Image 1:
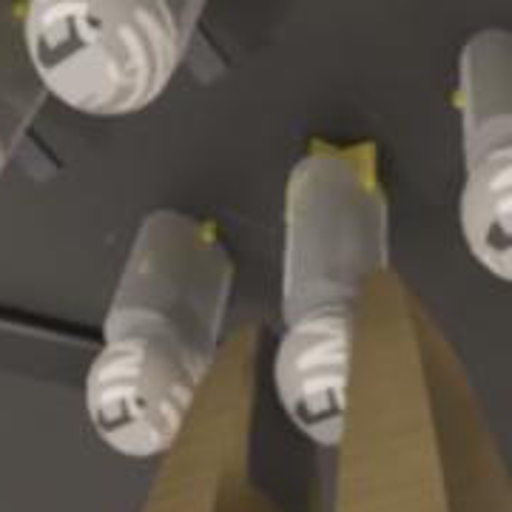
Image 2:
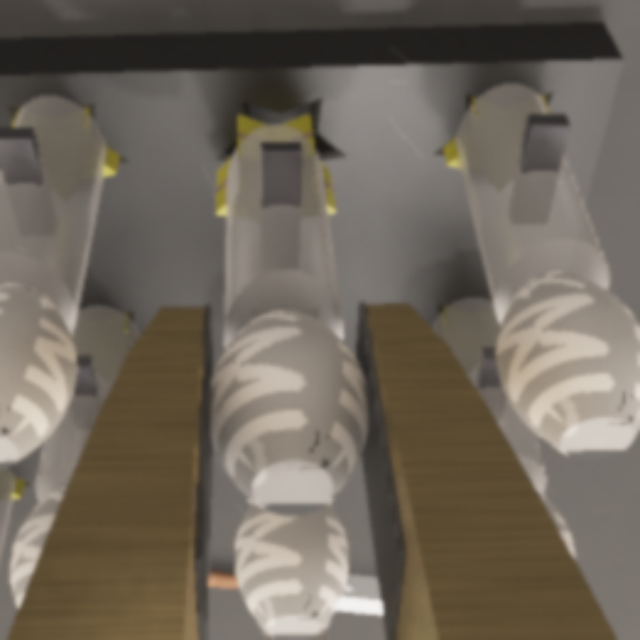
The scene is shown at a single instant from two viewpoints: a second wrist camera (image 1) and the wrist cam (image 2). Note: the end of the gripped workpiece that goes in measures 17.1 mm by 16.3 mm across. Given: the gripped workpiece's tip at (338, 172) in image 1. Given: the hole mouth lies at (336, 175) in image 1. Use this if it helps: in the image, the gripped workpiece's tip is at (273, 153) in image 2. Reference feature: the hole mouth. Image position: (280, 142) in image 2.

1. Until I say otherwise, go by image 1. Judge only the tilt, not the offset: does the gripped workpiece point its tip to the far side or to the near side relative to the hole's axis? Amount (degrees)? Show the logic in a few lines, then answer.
If it were straight, the gripped workpiece would be seen about 31° from end-on
It's seen about 38° from end-on
Its tail end leans 38 - 31 = 7° to the far side, so its tip points to the near side
So: 7 degrees to the near side
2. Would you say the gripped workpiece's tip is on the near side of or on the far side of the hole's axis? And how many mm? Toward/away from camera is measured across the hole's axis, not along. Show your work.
Image 1: tip at (338, 172), hole at (336, 175)
Image 2: tip at (273, 153), hole at (280, 142)
Let g be the gap along the axis, d the offset away from image 1's camera, and s the offset to the right in image 1
s ≈ 0.2 mm
In image 1 it looks -0.6 mm out along the axis: 0.51 g + 0.86 d = -0.6
In image 2 it looks 1.6 mm out along the axis: 0.68 g - 0.57 d - 0.46 s = 1.6
Solving: g = 1.3 mm, d = -1.5 mm
So: 1.5 mm to the near side
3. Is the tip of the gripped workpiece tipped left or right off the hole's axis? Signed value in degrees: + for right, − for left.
-4
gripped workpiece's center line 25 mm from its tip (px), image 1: (337, 271)
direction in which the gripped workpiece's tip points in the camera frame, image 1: [0.00, -0.74, 0.68]
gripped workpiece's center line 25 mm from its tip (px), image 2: (280, 267)
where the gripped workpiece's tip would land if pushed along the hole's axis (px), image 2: (273, 147)
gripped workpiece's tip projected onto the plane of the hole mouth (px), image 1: (339, 168)
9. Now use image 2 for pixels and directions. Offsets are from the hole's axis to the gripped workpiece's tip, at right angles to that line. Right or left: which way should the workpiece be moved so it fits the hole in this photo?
right
